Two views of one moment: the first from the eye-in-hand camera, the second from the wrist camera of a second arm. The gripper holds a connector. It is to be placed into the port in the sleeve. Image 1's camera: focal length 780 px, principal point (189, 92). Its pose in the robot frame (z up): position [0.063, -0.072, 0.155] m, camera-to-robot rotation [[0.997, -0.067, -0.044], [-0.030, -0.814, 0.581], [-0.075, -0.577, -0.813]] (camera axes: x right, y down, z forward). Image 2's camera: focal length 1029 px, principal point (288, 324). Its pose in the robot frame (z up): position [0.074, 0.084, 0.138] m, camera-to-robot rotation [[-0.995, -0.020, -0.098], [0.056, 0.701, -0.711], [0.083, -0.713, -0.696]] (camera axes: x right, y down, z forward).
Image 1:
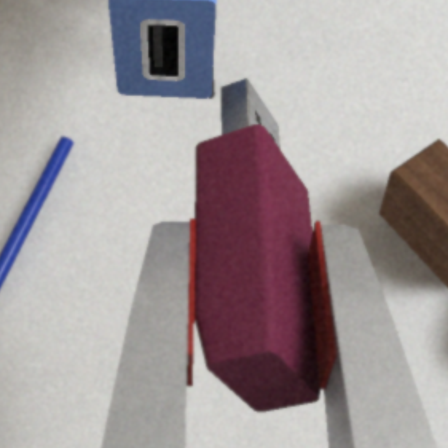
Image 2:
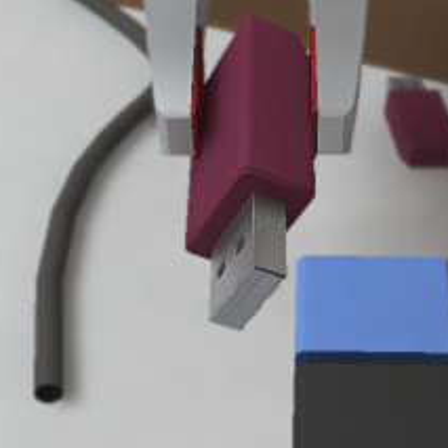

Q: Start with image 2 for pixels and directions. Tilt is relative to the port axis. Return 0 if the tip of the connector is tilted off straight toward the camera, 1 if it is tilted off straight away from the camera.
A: 1

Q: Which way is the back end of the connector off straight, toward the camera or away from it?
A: Toward the camera, by 6°.

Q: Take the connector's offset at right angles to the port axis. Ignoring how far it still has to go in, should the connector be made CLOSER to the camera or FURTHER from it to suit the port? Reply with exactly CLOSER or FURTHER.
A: CLOSER

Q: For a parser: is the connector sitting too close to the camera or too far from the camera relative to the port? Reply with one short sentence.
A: It is too far from the camera.

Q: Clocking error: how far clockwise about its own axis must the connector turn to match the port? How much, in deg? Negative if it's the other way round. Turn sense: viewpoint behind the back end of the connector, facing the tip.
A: 29

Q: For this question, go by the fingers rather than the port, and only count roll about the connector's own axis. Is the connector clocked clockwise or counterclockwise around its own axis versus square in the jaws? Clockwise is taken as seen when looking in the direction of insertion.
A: counterclockwise

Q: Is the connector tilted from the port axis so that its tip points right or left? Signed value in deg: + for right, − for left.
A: 2

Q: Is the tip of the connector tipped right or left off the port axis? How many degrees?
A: right, 2°
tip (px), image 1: (250, 106)
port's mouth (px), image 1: (163, 51)
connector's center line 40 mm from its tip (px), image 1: (263, 352)
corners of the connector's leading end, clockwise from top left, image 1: (219, 86), (247, 76), (279, 124), (253, 133)
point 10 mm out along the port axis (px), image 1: (158, 101)
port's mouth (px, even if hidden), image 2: (368, 333)
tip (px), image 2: (246, 301)
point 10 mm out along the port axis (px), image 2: (365, 270)
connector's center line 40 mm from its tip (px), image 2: (250, 78)
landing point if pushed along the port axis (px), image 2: (243, 349)
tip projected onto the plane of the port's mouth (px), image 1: (250, 67)

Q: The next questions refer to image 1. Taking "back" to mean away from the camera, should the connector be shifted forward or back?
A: forward

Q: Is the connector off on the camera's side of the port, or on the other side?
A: the other side
